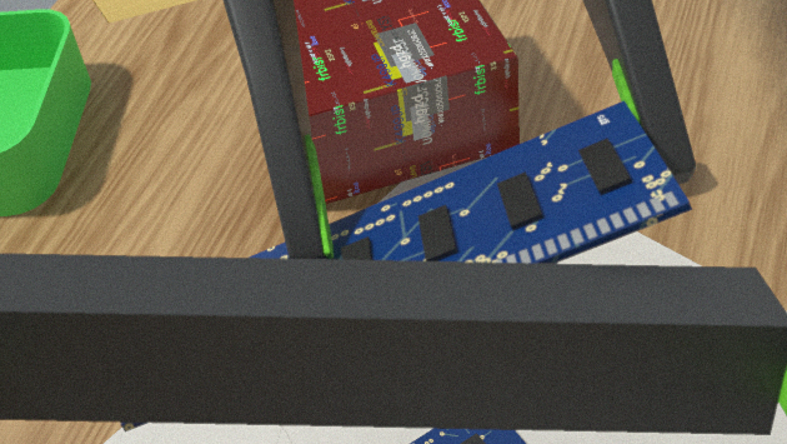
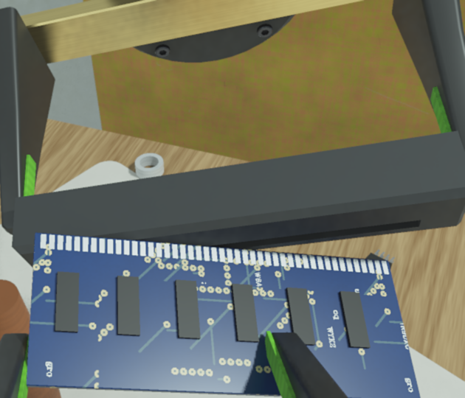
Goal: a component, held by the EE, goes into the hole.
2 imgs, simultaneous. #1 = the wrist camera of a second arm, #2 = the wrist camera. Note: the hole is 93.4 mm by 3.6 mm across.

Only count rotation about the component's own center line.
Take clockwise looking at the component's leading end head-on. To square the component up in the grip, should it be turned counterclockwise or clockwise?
Clockwise
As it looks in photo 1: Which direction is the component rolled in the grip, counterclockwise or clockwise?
Counterclockwise
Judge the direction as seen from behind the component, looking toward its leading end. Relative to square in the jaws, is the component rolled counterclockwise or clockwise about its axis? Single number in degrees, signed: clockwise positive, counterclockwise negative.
11
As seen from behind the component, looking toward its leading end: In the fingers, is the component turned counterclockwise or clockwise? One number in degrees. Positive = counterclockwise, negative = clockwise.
-11
